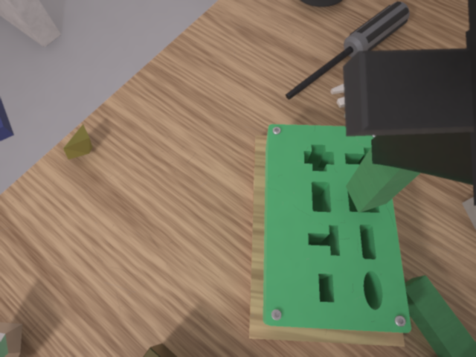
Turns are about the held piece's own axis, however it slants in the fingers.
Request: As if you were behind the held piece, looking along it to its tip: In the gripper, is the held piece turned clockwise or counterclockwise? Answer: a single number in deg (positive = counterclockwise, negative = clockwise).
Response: +14
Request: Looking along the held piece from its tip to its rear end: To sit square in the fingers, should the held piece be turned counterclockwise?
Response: yes
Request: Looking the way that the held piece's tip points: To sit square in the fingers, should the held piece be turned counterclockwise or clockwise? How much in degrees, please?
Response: clockwise, 14°
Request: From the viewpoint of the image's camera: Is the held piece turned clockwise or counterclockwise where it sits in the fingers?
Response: counterclockwise
